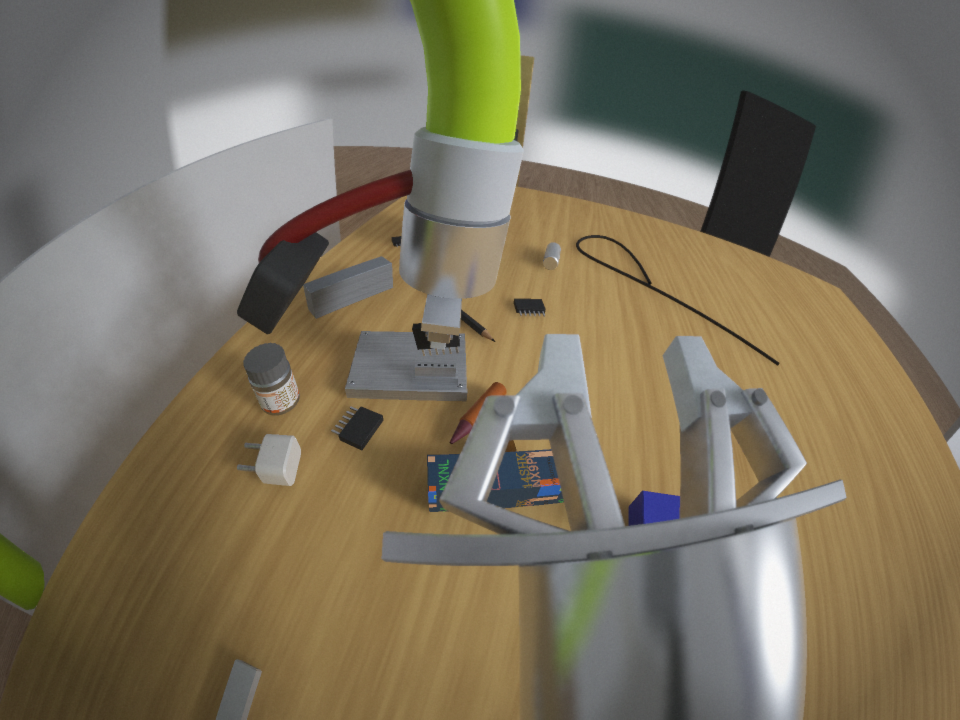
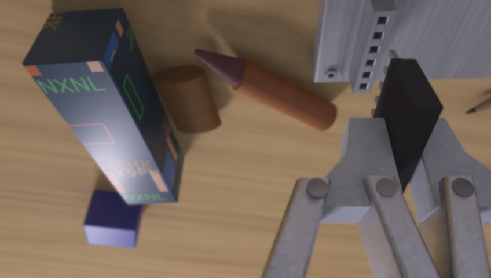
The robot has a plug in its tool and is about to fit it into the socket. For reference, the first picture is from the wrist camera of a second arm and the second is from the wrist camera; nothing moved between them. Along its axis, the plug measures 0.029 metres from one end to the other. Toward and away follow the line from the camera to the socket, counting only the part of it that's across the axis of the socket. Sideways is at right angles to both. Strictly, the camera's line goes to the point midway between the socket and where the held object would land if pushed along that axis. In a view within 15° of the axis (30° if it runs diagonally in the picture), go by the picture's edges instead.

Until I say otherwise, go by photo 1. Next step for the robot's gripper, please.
Tilt the plug's tail end 10° right, pivoting on its leading end. Turn it 3° counterclockwise, as seen from its tail end. Move the plug 4.0 mm left and 0.9 mm to the near side. Then slide it straight in.
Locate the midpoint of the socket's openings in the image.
(435, 365)
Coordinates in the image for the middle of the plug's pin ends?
(440, 354)
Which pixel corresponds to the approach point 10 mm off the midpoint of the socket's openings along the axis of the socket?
(435, 355)
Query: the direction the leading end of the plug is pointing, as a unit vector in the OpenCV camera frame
[0.09, 0.73, 0.68]
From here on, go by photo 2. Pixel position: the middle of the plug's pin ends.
(379, 90)
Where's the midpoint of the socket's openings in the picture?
(372, 56)
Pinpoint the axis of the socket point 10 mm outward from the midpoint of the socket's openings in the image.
(379, 79)
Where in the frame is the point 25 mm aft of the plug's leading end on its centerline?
(402, 149)
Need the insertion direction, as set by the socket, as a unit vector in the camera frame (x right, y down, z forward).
[0.01, -0.80, 0.61]
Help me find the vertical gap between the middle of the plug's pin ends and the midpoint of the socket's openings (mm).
10.6 mm
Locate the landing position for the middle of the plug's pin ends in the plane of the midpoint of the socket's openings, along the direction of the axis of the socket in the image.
(372, 66)
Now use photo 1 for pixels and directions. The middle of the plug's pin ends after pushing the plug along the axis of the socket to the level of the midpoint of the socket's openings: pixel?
(440, 364)
